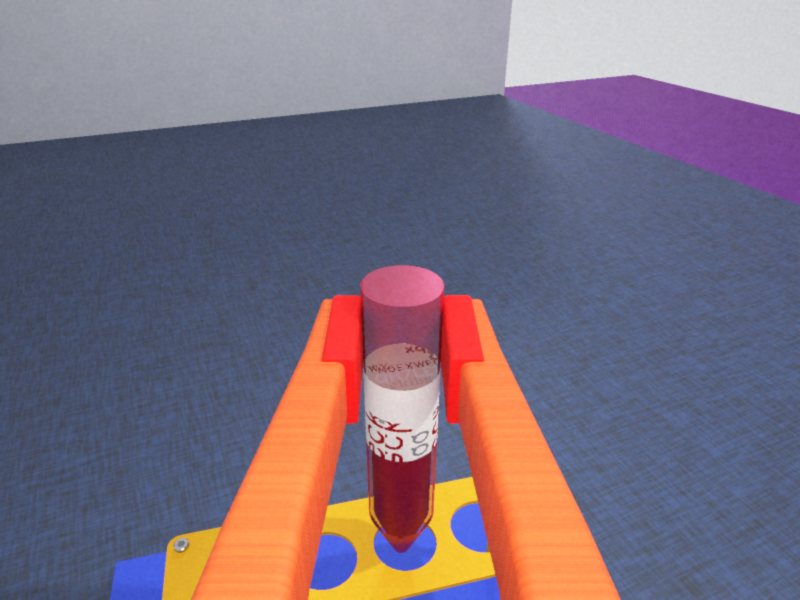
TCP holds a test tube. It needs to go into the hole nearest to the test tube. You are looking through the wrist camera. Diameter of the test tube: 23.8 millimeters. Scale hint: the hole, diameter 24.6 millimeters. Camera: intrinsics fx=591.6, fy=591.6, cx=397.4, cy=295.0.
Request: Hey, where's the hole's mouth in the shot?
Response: (405, 542)
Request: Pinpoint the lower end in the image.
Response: (401, 546)
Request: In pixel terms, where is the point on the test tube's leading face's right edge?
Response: (408, 546)
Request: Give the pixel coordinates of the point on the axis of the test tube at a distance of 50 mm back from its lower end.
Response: (401, 452)
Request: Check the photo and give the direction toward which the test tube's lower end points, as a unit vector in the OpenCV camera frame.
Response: [0.00, 0.86, 0.51]
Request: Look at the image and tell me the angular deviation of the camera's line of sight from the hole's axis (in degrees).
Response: 36.8 deg
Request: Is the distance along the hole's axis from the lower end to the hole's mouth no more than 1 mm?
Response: yes
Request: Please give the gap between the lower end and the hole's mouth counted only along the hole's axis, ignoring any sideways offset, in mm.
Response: 0 mm
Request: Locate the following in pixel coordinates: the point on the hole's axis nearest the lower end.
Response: (405, 541)
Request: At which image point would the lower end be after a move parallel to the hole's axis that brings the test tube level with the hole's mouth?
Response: (401, 546)
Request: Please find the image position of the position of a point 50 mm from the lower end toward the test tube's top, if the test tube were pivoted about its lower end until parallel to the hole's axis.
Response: (401, 452)
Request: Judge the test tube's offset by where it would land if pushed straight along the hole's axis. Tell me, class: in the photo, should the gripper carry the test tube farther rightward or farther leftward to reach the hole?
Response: It should carry it farther rightward.
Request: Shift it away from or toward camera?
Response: Away
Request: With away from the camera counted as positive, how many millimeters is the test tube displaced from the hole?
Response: -2 mm
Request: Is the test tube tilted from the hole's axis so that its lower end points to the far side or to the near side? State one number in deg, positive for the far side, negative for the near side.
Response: 0.0
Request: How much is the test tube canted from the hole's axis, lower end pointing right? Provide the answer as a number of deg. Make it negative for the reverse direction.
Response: 0.0
